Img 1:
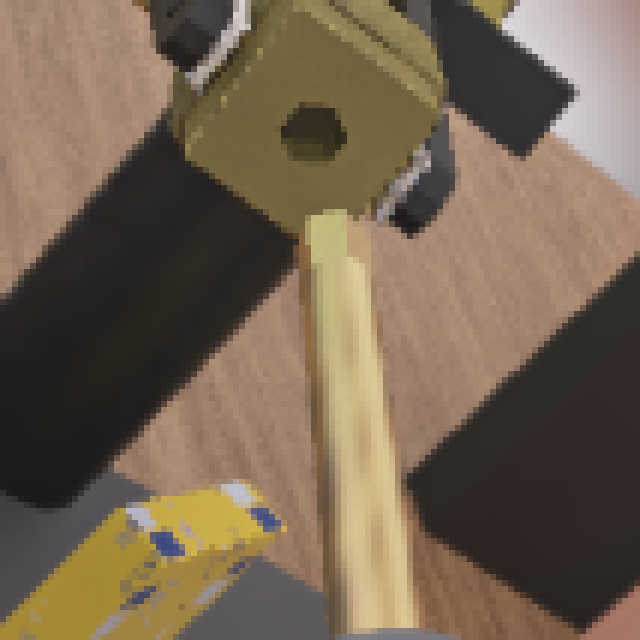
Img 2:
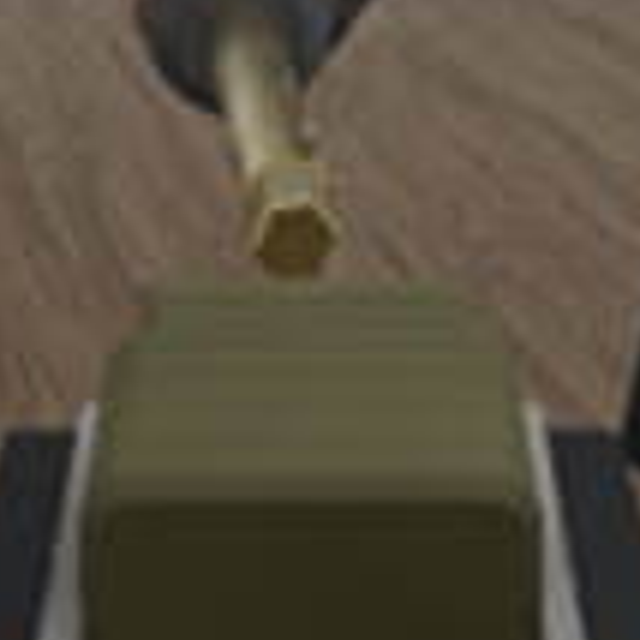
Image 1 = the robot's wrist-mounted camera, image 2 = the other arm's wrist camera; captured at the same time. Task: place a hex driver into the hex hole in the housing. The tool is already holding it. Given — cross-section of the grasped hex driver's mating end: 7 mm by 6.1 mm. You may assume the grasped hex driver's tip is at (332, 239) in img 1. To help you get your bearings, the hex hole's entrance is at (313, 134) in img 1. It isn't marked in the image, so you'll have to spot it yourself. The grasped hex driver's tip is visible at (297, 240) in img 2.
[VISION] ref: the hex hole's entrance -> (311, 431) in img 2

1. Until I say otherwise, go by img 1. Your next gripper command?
Swing the hex driver's rear end 8.2° towards the camera, pivoting on its tip. Turn it 21.7° clockwise, as seen from its rear end. Shift the hex driver 1 mm towards the camera. Then slide it straight in.
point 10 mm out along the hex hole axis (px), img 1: (318, 163)
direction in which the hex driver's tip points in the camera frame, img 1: [-0.09, -0.58, 0.81]
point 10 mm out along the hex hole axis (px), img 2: (311, 355)
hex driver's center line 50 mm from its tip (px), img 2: (253, 80)
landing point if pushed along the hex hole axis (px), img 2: (294, 442)
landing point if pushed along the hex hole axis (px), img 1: (316, 146)
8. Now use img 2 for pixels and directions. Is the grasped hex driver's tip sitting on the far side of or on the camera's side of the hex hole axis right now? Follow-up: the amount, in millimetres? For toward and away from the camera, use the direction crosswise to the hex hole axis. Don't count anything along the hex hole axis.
far side, 1 mm
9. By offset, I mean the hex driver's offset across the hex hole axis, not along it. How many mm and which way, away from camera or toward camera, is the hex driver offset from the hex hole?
1 mm away from the camera.
